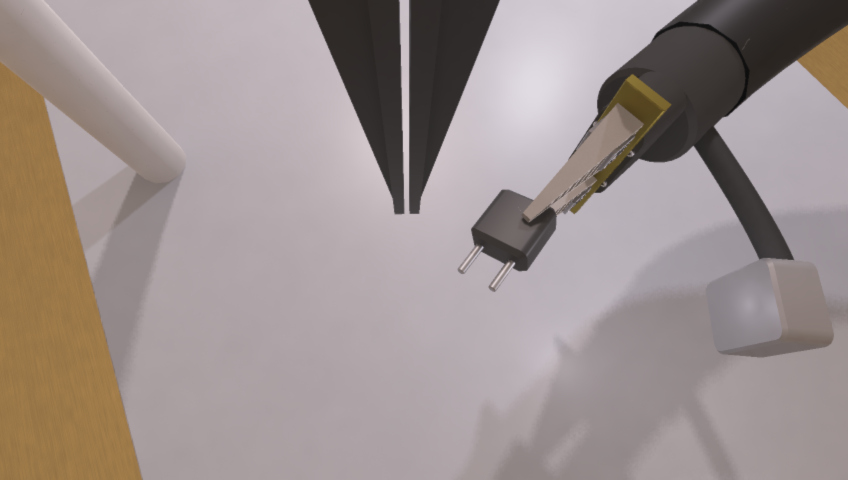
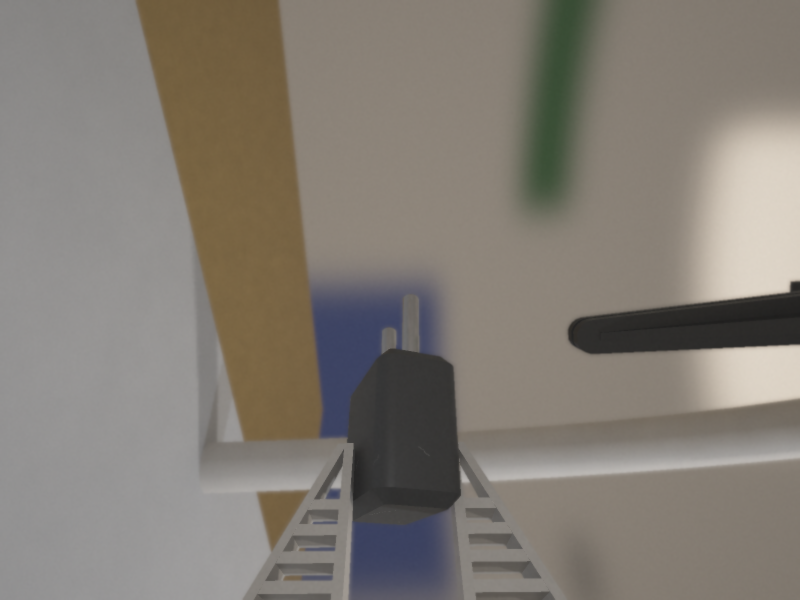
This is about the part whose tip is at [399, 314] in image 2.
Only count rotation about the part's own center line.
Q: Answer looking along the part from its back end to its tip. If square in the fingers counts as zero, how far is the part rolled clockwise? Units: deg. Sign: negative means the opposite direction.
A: 19
